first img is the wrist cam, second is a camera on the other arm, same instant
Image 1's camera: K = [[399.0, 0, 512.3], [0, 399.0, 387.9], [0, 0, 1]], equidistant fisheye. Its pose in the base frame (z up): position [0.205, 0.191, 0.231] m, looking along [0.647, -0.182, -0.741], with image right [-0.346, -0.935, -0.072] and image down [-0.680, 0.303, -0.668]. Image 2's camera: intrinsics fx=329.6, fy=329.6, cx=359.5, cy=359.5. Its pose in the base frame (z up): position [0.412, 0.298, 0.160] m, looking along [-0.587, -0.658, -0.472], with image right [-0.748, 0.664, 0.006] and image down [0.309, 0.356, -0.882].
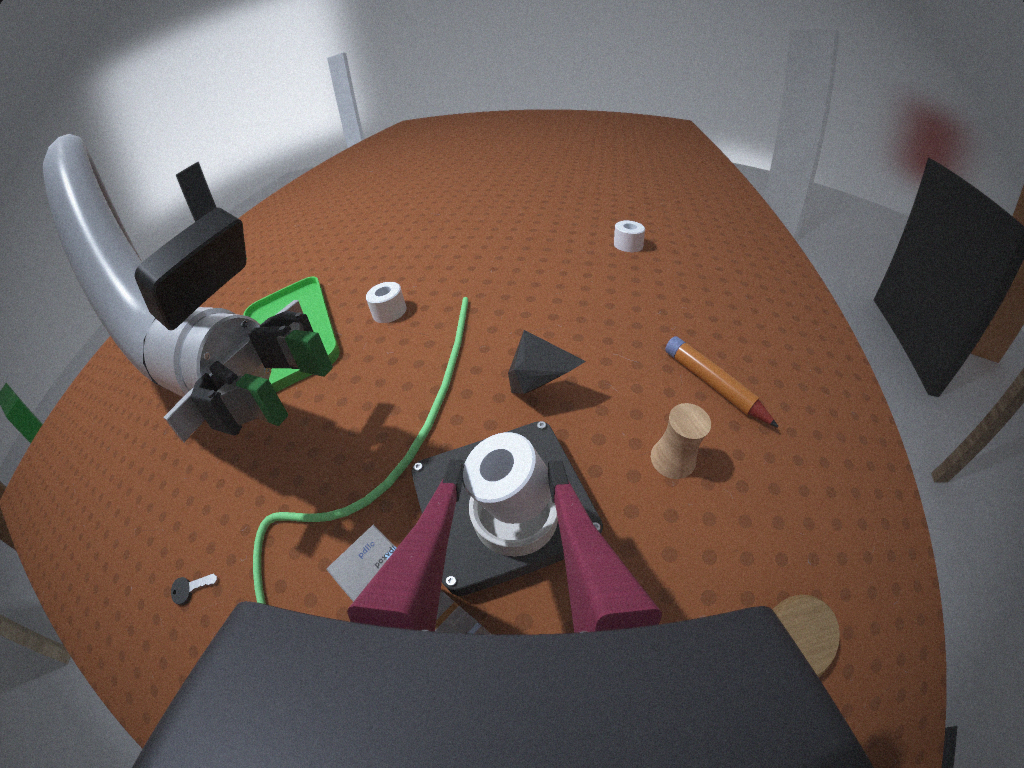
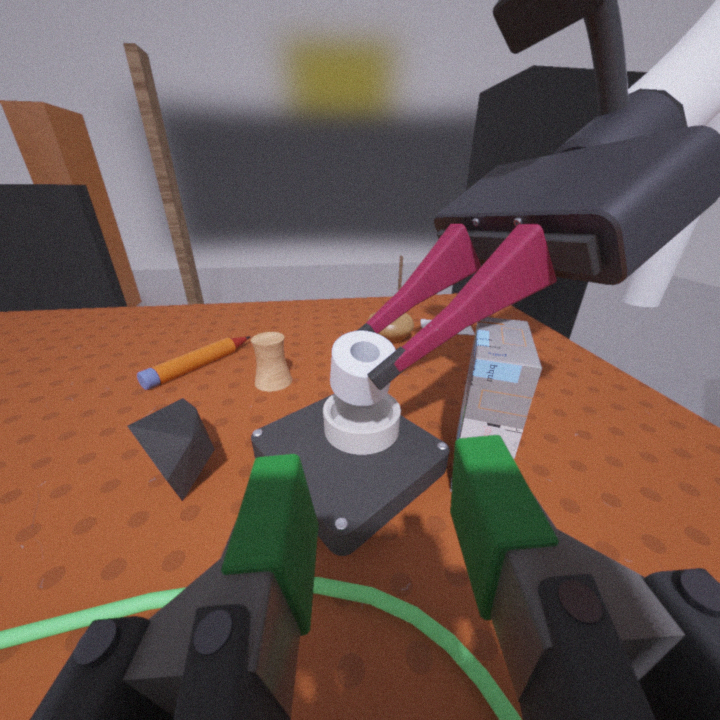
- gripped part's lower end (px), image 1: (518,490)
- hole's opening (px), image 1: (513,504)
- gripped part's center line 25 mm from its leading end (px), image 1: (497,466)
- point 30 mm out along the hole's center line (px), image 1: (508,477)
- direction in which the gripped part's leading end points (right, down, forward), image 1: [0.39, 0.63, 0.68]
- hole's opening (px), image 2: (361,407)
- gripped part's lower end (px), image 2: (359,381)
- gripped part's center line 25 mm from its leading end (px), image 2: (364,353)
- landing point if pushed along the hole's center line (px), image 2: (359,404)
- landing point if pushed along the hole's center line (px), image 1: (520,504)
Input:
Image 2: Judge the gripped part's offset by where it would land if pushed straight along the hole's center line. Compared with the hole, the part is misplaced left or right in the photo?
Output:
Left
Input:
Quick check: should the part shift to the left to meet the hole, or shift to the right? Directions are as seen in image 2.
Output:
It should shift to the right.
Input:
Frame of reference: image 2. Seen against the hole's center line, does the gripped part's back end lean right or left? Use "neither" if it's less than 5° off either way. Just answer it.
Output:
right
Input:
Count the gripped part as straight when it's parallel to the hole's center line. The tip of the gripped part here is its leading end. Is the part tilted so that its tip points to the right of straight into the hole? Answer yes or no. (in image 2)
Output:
no
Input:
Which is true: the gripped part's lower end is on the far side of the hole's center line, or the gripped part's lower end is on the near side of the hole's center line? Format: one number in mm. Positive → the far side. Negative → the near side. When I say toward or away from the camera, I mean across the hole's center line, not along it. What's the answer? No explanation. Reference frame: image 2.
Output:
3.6
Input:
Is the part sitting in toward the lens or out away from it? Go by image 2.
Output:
out
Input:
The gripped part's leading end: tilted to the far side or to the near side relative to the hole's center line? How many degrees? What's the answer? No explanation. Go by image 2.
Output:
far side, 18°
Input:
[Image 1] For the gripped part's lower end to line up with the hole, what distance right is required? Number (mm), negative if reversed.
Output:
-3.8
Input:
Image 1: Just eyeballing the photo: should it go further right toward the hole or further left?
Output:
It should go further left.
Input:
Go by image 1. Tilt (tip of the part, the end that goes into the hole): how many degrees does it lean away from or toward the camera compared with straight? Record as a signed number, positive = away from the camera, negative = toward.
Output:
-3°
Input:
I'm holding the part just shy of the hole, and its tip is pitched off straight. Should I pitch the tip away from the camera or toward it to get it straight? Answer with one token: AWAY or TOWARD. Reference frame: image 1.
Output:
AWAY
